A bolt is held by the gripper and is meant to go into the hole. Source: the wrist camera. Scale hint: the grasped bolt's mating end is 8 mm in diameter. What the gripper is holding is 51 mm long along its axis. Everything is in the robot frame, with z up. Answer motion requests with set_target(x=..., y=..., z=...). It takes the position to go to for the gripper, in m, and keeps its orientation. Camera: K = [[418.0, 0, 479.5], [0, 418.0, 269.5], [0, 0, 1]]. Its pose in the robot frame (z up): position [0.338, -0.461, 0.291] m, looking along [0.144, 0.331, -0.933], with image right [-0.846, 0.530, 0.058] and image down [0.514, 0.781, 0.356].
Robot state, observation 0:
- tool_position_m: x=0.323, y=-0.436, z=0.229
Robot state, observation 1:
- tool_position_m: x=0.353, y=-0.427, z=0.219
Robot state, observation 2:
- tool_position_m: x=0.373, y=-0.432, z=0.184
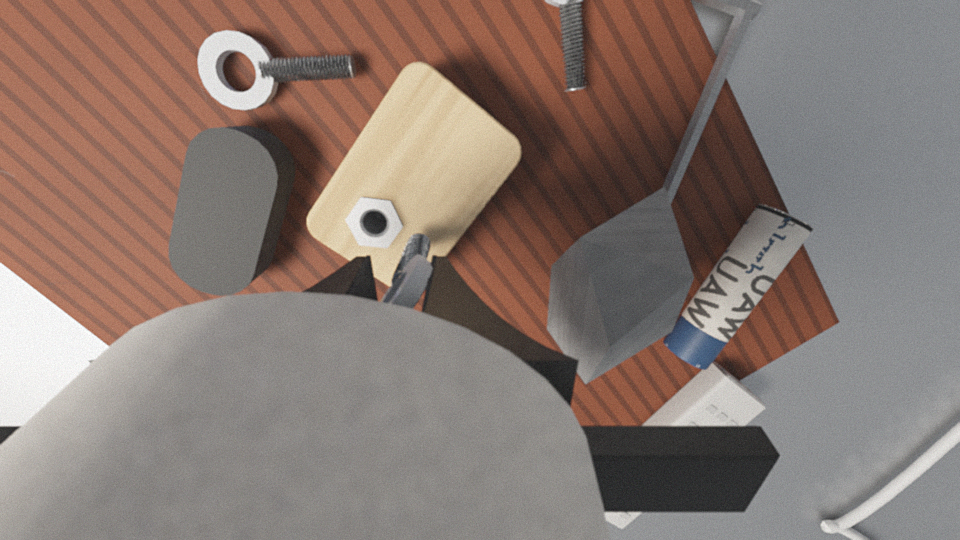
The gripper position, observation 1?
x=0.353, y=-0.427, z=0.219
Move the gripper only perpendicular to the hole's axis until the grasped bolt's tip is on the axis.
set_target(x=0.383, y=-0.445, z=0.184)
